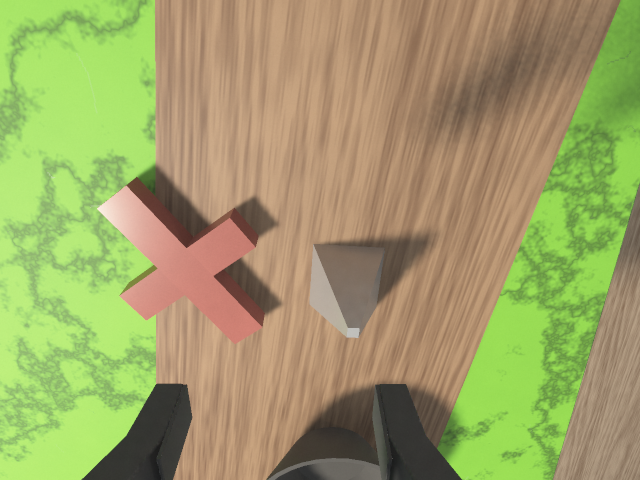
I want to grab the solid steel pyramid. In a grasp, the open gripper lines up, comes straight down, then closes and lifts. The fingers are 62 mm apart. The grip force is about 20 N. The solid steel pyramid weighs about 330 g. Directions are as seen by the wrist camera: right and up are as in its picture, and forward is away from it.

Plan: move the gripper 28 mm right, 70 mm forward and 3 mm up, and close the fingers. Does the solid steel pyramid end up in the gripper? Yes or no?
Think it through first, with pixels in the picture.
Open fingertips: (288, 341) and (412, 342)
Their height above the table: 64 mm
Way in: clear.
Between the pads: nothing. They close 8 mm short of it.
Answer: No
